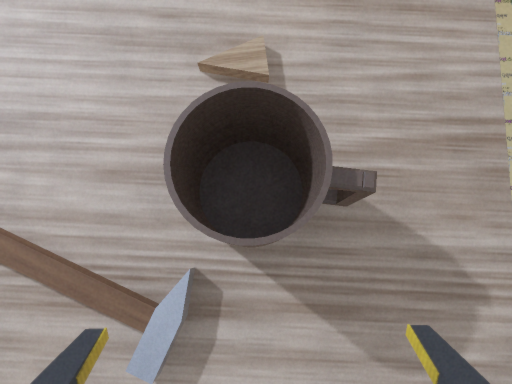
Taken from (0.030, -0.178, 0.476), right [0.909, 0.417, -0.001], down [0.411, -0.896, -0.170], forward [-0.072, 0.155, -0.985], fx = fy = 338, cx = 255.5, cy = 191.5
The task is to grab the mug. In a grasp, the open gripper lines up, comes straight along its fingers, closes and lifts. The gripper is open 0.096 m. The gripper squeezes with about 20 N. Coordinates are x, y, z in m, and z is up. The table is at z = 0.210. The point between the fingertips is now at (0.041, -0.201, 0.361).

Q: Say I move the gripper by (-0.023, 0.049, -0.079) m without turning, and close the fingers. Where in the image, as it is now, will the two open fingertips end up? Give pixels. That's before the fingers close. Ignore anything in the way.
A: (174, 201) and (339, 199)

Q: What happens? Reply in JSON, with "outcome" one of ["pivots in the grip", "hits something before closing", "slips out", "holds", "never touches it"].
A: {"outcome": "holds"}

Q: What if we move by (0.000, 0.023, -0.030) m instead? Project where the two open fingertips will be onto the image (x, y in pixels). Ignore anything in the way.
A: (165, 262) and (394, 260)

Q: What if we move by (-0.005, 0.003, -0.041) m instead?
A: (141, 298) and (357, 296)

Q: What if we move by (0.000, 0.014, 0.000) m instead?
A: (129, 290) and (421, 287)

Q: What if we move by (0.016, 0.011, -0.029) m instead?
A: (185, 308) and (421, 305)

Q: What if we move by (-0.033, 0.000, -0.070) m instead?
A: (109, 273) and (289, 271)

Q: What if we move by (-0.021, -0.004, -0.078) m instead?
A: (131, 289) and (306, 287)

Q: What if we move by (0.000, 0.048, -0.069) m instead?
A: (205, 216) and (381, 215)
